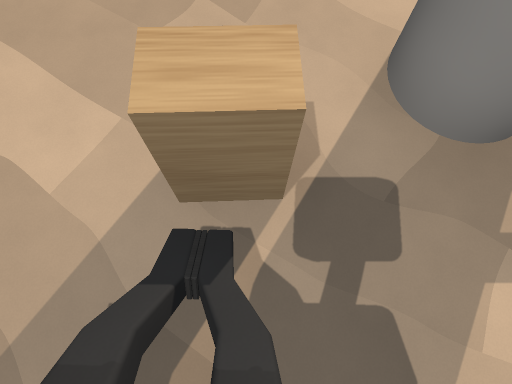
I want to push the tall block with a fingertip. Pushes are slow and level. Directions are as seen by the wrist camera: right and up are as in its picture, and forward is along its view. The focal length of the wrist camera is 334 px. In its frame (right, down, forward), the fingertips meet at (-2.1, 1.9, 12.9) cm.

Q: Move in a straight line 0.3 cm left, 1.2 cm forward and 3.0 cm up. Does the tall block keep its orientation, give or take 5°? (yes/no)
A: no
